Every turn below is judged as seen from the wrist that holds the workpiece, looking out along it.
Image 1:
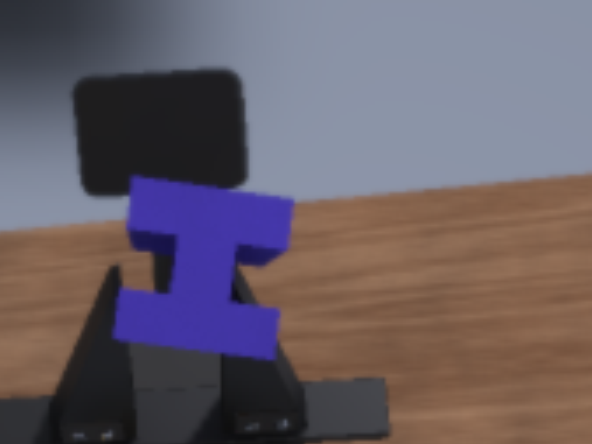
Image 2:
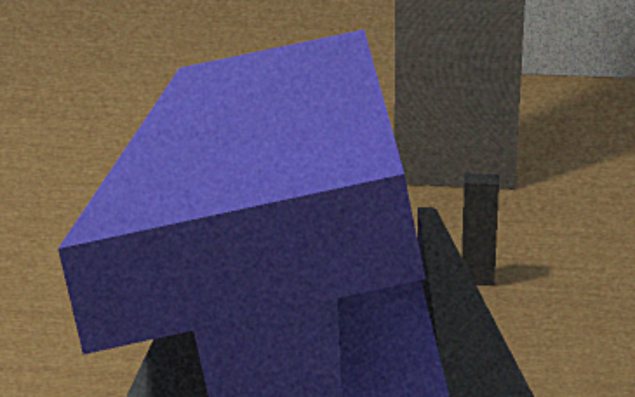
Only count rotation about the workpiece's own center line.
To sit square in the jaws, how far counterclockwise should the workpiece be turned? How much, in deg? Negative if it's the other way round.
-10
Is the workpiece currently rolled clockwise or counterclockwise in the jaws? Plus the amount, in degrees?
Counterclockwise, 10 degrees
